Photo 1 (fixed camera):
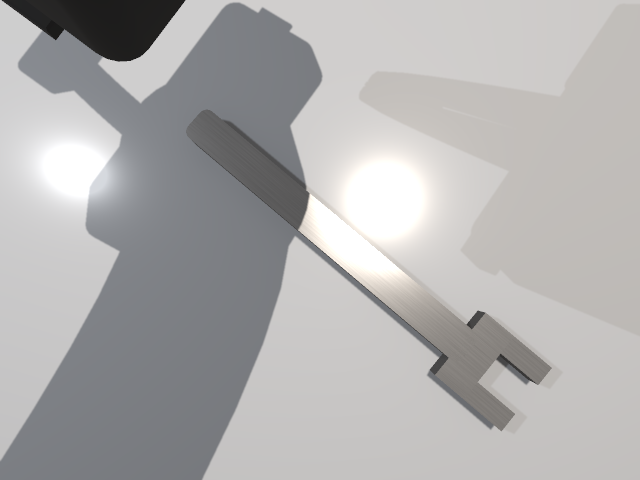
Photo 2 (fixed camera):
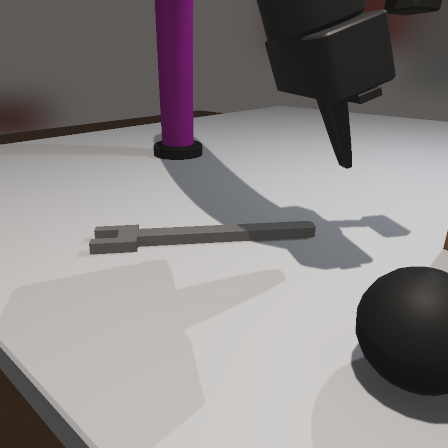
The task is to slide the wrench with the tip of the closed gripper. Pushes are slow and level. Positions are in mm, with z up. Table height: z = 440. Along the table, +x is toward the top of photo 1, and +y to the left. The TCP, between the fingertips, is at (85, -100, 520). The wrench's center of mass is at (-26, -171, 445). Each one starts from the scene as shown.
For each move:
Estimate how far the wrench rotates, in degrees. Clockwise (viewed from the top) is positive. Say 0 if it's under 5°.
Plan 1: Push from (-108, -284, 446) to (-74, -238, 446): 0
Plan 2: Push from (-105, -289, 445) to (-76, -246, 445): 0
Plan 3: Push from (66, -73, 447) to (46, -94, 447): 0
